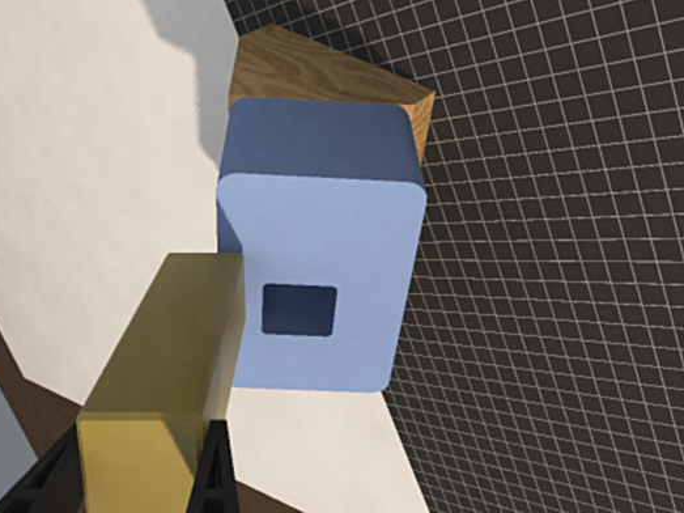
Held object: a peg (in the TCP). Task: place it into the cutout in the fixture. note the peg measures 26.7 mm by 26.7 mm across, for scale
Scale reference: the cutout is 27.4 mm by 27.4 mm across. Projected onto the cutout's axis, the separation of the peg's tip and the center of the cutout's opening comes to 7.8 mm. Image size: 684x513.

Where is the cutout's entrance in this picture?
[298, 310]
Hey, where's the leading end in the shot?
[206, 287]
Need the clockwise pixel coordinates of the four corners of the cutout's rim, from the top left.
[262, 283], [338, 286], [332, 337], [261, 334]
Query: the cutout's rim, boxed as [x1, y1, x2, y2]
[261, 283, 338, 337]
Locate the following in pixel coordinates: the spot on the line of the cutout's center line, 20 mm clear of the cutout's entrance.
[297, 353]
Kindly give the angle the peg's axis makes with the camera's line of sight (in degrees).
25°
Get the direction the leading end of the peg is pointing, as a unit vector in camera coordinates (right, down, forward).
[0.00, -0.28, 0.96]
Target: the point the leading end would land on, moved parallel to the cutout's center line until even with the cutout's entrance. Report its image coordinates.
[209, 271]
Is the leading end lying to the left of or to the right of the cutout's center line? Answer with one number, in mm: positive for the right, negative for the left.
-34
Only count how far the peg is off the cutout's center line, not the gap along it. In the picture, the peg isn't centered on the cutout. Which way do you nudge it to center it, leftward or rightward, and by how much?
Rightward, 34 mm
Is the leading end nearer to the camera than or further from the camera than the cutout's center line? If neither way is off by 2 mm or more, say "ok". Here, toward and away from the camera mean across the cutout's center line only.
Nearer
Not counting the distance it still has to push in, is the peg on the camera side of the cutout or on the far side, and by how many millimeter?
On the camera side, 17 mm.
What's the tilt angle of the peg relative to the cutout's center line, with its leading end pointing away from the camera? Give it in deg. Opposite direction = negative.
21
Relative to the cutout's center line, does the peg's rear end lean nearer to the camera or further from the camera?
Nearer
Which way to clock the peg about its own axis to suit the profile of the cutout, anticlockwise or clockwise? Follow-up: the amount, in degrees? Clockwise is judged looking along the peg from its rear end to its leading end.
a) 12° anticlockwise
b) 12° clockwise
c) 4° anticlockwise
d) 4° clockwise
d
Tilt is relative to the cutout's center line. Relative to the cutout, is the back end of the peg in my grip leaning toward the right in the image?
No
